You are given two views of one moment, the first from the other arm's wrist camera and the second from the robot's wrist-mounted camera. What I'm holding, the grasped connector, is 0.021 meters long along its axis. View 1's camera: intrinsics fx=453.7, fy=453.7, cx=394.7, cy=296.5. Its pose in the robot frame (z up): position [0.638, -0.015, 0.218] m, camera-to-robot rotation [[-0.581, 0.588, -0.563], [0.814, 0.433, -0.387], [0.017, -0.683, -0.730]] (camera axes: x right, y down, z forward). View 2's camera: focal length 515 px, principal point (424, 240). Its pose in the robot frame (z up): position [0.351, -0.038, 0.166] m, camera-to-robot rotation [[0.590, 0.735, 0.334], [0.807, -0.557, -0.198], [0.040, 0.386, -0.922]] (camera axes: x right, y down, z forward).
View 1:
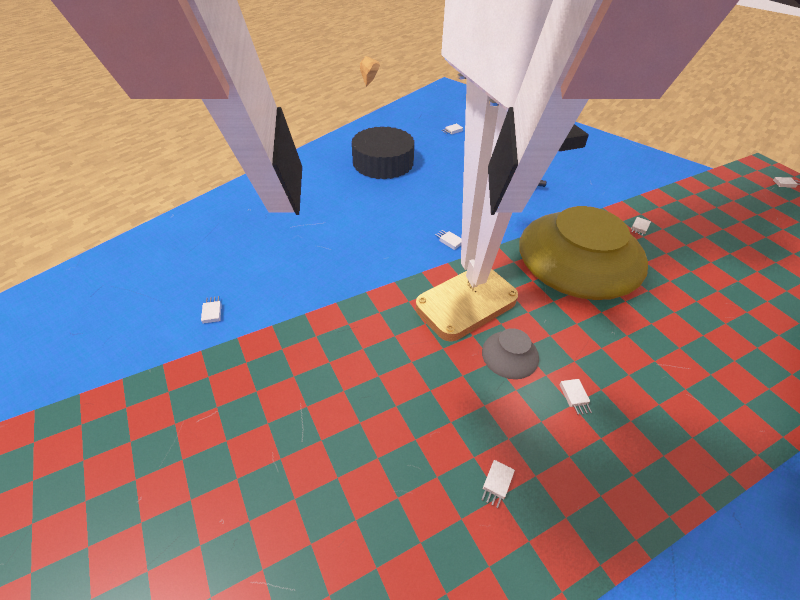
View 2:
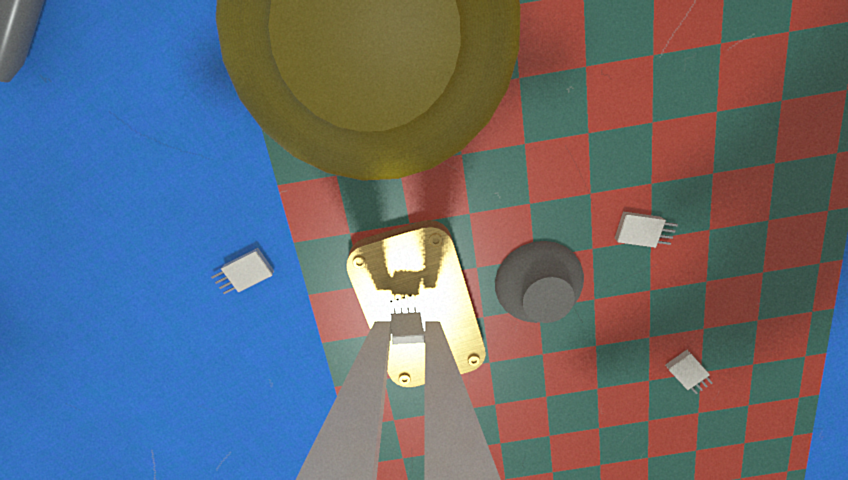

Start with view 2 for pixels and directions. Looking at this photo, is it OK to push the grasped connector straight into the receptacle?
Not yet. Tilt the grasped connector's rear end 3° left, pivoting on its tip. Turn it 17° counterclockwise, as seen from its rear end. Shift the grasped connector 1.4 mm left and 2.3 mm to the near side. Then guide it straight in.
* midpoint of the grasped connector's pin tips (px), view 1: (470, 287)
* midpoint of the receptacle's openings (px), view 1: (471, 288)
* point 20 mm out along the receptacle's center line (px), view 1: (476, 267)
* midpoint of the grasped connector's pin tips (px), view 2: (404, 307)
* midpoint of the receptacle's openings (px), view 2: (400, 298)
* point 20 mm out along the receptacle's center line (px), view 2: (400, 327)
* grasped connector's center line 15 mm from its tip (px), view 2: (407, 329)
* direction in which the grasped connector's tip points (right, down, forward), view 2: [-0.09, -0.39, 0.92]
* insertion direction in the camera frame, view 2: [-0.04, -0.39, 0.92]
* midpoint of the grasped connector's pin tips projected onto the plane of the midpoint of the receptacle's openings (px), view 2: (404, 303)
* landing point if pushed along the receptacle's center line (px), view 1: (469, 290)
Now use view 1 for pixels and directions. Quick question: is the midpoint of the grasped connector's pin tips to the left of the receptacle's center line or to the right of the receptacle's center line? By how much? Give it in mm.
left, 1.2 mm
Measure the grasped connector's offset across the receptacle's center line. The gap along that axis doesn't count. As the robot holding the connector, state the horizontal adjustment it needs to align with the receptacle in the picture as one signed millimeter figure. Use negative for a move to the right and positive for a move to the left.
-1.2 mm
